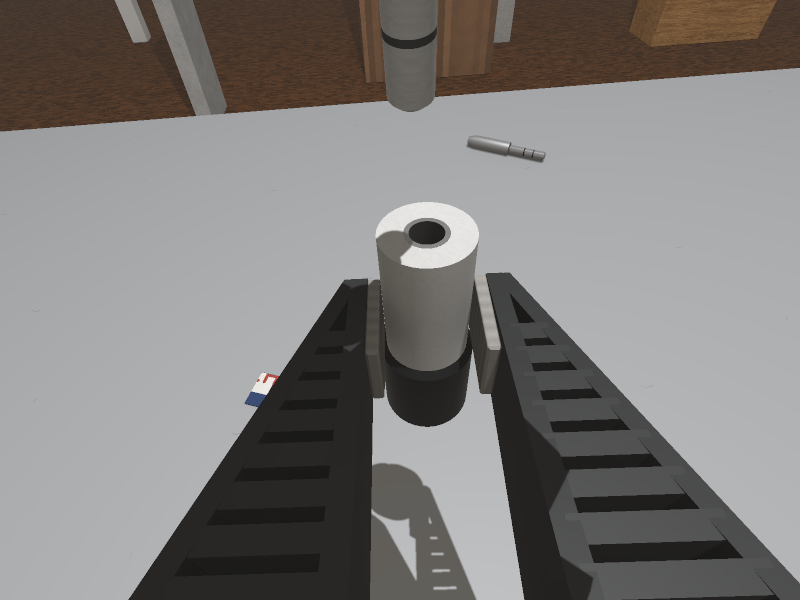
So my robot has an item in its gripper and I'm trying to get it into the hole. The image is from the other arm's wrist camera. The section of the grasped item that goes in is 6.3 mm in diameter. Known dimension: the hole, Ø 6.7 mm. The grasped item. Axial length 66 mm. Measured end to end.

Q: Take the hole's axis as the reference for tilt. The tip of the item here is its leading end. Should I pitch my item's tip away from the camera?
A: No.
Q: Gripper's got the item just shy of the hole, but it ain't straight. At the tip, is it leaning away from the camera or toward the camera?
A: Away
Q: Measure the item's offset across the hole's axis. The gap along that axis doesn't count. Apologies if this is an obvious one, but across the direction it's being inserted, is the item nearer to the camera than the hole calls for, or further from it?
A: nearer
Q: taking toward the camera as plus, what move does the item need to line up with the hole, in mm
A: -3.4 mm
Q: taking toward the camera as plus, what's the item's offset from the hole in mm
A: +3.4 mm
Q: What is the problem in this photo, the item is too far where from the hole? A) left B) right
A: A
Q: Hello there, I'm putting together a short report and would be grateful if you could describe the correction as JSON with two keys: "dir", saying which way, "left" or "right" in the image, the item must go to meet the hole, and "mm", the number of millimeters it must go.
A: {"dir": "right", "mm": 2.2}
